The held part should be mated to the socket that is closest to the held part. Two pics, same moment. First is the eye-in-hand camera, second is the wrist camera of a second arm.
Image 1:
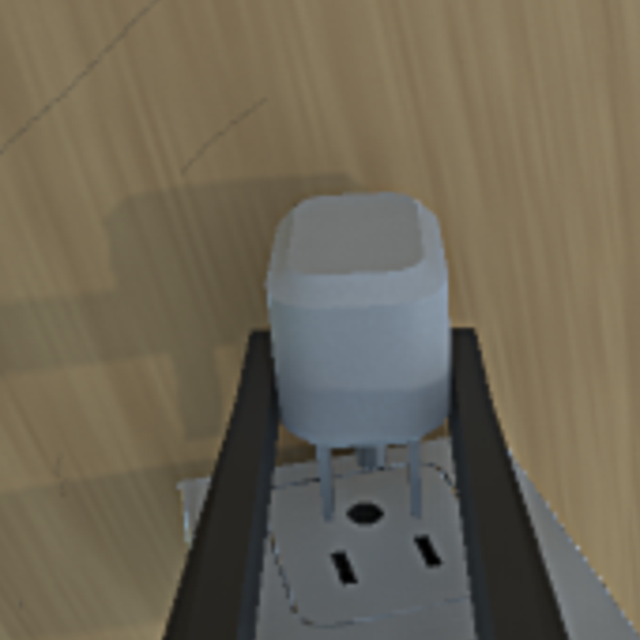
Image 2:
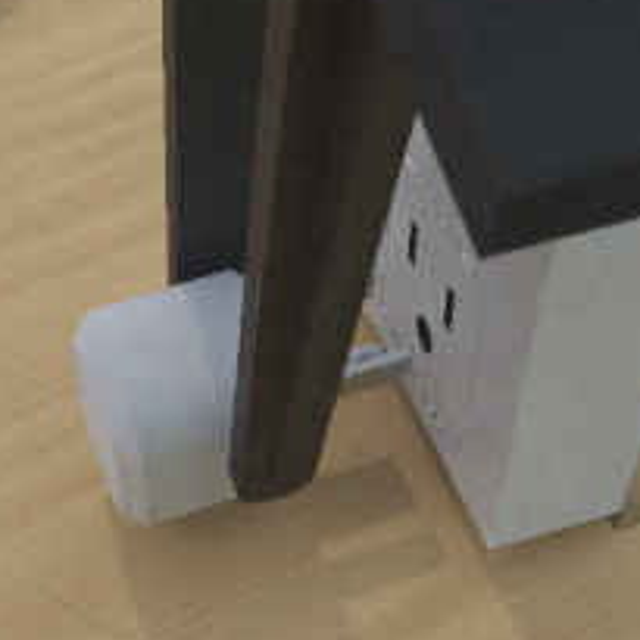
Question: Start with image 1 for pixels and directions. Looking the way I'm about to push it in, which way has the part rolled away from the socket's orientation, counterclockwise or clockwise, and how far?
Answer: Clockwise, 16°.

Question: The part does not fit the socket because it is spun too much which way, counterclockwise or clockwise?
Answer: clockwise

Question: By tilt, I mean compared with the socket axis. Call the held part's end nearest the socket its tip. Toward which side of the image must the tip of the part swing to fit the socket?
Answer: Left

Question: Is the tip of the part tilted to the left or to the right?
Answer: The tip is tilted to the right.

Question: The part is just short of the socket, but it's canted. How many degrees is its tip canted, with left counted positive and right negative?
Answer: -3°

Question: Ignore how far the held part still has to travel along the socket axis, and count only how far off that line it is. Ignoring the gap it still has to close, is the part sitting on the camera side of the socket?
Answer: No
